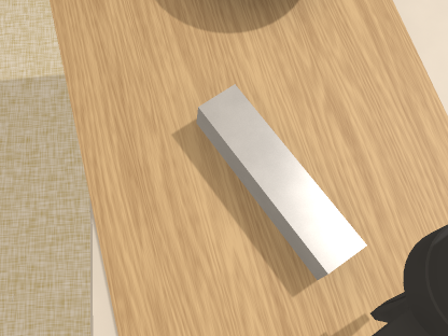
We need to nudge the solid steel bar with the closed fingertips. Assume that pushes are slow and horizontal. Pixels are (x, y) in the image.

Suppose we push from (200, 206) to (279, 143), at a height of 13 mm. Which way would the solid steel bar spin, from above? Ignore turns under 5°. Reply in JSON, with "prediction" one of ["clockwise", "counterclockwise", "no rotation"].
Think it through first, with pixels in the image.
In the image, it goes mostly right.
The center of mass is at (274, 179).
The push's line passes above the center of mass.
Pushing right, above the center of mass, turns it clockwise.
Answer: {"prediction": "clockwise"}
